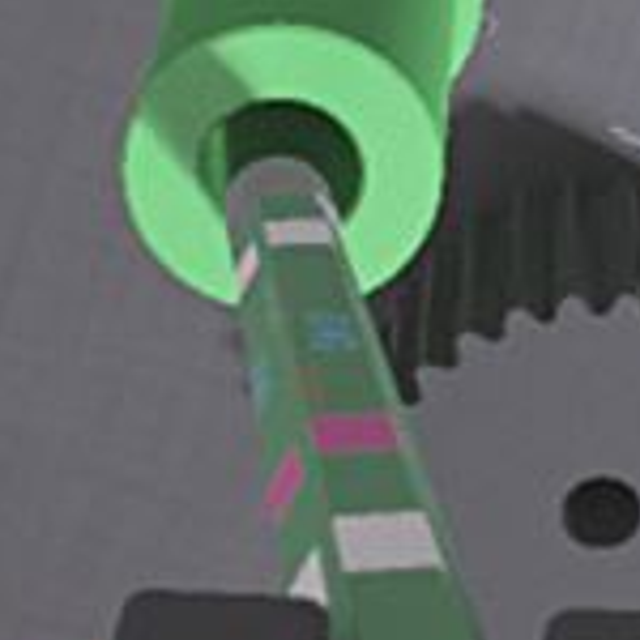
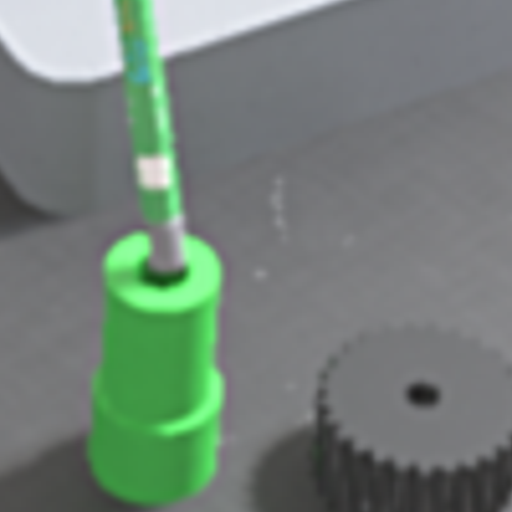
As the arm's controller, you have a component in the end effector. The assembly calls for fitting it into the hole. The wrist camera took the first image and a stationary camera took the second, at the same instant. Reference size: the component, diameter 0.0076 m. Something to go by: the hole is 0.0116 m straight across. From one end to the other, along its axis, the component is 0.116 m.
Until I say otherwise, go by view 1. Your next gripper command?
Swing the component's rear end 6 degrees left and 16 degrees to the far side, pivoting on its leading end. Shift the component 1.6 mm to the near side. Then guide it straight in.
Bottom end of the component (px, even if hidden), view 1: (276, 206)
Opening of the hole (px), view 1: (281, 173)
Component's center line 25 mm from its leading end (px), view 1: (298, 291)
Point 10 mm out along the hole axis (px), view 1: (266, 238)
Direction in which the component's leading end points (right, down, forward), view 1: [-0.22, -0.04, 0.98]
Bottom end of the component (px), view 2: (168, 265)
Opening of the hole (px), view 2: (161, 269)
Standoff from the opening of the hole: 2.0 mm
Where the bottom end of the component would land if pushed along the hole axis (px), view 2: (168, 273)
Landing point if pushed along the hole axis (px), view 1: (279, 193)
